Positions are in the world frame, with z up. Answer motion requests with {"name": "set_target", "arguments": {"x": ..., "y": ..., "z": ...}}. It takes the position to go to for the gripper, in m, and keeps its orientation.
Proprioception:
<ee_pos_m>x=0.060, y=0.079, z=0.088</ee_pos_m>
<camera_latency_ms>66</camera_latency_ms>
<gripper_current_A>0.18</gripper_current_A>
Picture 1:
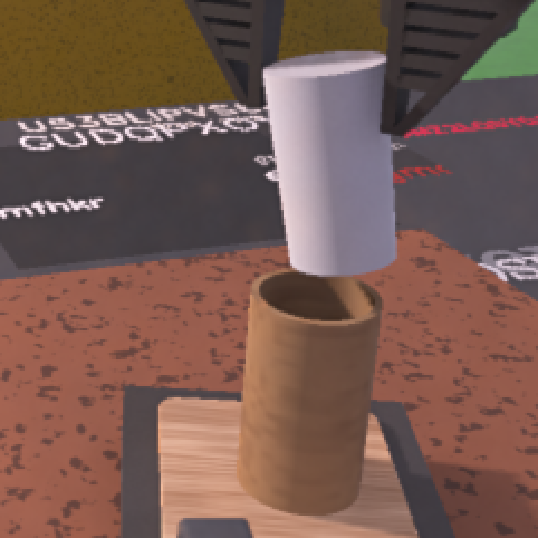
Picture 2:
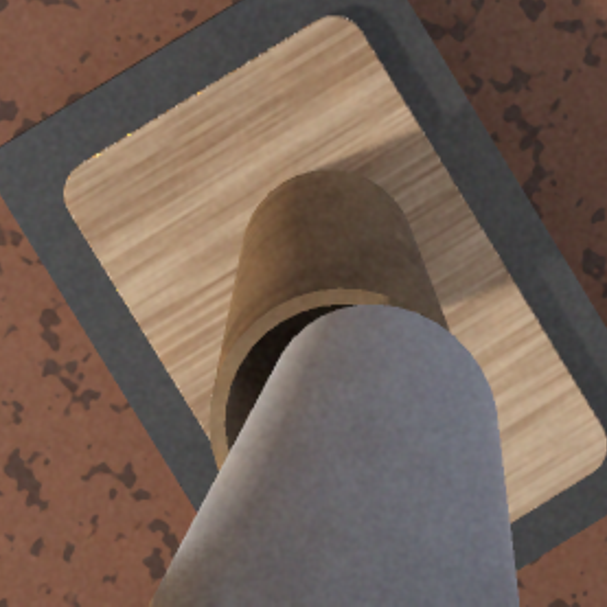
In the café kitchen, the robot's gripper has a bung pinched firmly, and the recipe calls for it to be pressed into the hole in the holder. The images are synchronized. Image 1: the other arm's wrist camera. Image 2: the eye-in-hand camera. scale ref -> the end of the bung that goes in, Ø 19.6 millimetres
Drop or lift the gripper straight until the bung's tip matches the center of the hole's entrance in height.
{"name": "set_target", "arguments": {"x": 0.060, "y": 0.079, "z": 0.081}}
